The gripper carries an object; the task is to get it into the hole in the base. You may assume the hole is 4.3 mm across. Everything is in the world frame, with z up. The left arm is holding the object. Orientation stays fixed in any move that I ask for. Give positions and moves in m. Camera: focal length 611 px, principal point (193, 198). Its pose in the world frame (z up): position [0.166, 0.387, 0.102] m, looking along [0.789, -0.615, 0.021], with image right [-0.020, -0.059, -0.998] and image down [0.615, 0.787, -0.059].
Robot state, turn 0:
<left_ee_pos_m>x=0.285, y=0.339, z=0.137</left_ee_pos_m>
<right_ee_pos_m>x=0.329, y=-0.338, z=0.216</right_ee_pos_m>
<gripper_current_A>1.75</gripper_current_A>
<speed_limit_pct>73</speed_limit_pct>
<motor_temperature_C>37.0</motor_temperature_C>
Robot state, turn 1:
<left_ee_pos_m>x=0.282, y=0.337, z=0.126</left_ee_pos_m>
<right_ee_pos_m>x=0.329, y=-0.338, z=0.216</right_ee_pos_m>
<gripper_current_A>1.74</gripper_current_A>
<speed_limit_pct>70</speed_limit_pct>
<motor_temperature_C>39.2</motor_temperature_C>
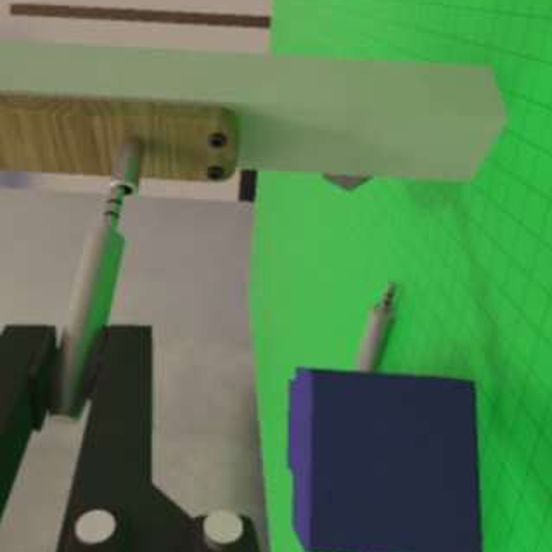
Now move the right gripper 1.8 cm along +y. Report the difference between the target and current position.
x=0.000, y=0.018, z=0.000
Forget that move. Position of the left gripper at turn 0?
x=0.285, y=0.339, z=0.137
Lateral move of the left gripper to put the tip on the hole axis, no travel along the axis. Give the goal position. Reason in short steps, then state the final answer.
Now at x=0.282, y=0.337, z=0.126
Move by x=0.000, y=0.000, z=-0.001
x: 0.282 + 0.000 = 0.282
y: 0.337 + 0.000 = 0.337
z: 0.126 - 0.001 = 0.125
Final answer: x=0.282, y=0.337, z=0.125
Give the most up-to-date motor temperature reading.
39.2 C
